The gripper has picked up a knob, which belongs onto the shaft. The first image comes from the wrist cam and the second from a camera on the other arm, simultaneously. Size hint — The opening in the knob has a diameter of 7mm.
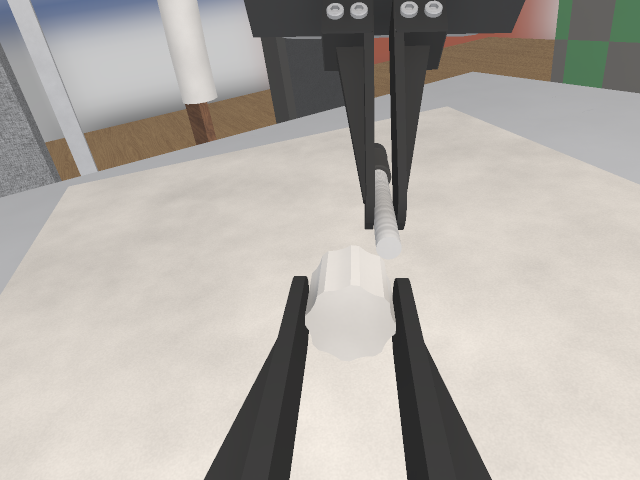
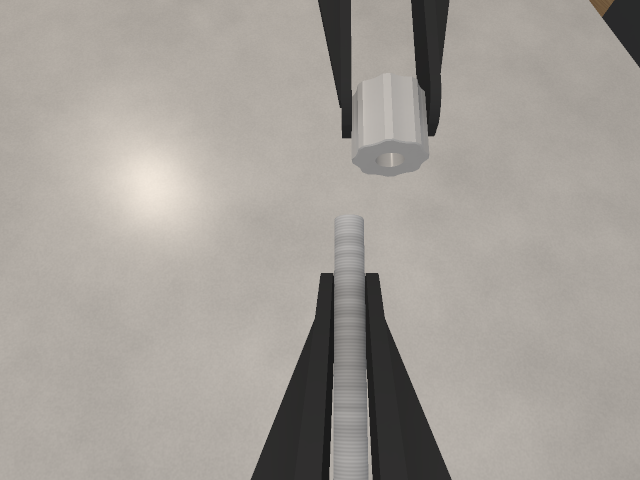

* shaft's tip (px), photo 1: x=388, y=248
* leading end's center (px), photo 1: x=350, y=279
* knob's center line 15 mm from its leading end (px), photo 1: x=350, y=316
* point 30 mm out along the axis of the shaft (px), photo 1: x=398, y=314
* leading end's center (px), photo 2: x=390, y=160
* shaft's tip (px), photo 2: x=349, y=219
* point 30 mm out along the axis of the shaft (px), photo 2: x=348, y=109
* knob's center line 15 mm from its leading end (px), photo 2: x=388, y=106
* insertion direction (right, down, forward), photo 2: [-0.02, 0.94, -0.34]
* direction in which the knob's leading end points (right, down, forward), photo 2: [-0.01, 0.95, -0.32]
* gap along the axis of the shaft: 15.7 mm
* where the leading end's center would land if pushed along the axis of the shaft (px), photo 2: x=392, y=220
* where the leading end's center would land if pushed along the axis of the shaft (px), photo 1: x=351, y=249
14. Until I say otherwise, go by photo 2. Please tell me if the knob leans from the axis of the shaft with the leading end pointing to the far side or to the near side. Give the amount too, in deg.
far side, 1 degree
